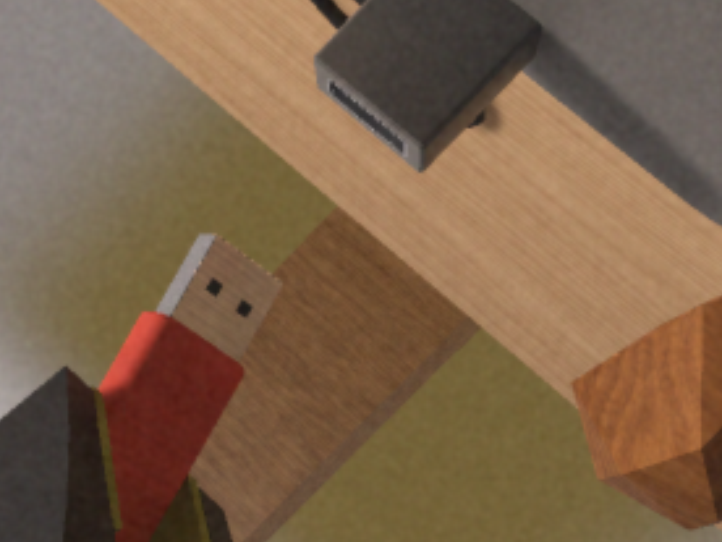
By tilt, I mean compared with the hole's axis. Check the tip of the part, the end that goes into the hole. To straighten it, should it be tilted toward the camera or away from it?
Toward the camera

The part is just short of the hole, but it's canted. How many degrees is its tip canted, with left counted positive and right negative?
+14°

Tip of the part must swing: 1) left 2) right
2

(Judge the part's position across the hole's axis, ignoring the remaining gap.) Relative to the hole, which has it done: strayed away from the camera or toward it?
away

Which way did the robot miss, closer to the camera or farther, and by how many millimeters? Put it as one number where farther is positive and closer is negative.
+5.5 mm
